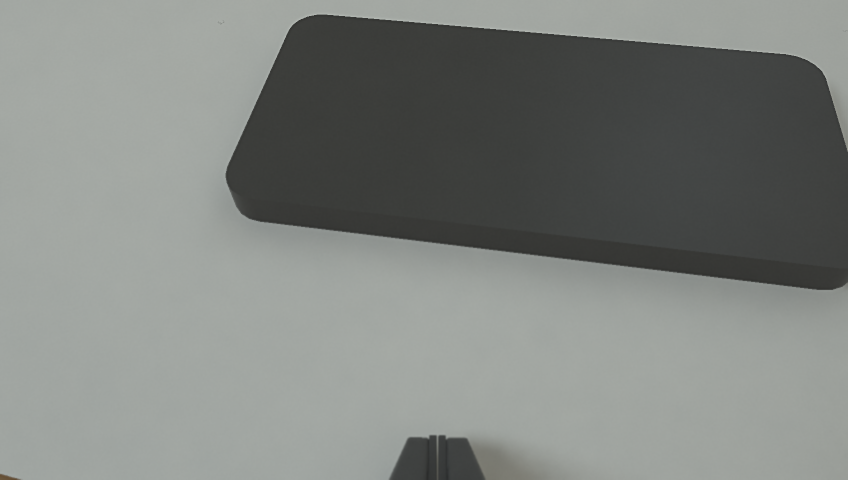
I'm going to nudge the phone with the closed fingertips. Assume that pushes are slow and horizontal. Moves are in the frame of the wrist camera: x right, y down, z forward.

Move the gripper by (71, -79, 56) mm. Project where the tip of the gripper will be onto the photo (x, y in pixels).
(679, 115)

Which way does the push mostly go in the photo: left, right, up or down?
up

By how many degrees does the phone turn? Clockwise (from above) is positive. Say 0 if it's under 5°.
-32

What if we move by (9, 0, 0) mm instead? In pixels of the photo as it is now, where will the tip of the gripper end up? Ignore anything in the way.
(480, 452)

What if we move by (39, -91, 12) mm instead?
(612, 26)

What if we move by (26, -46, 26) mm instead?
(543, 231)
